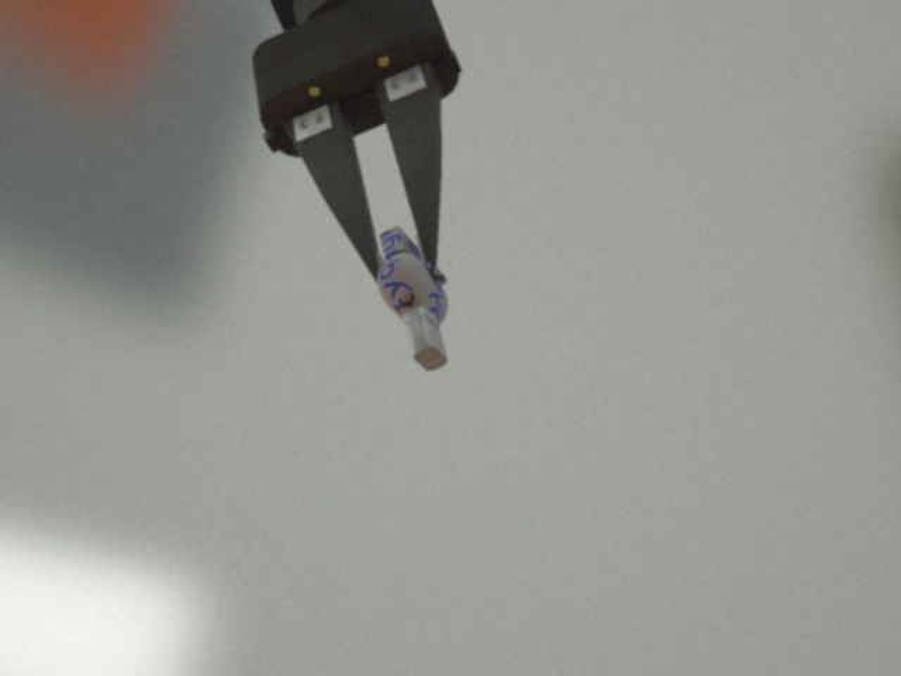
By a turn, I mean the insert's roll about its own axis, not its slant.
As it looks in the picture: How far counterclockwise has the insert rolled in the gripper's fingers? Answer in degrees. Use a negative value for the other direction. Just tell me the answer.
+10

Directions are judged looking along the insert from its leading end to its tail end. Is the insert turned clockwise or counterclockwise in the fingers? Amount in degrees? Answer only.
10° counterclockwise

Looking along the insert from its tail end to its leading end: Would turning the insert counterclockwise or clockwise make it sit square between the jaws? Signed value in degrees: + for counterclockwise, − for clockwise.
+10
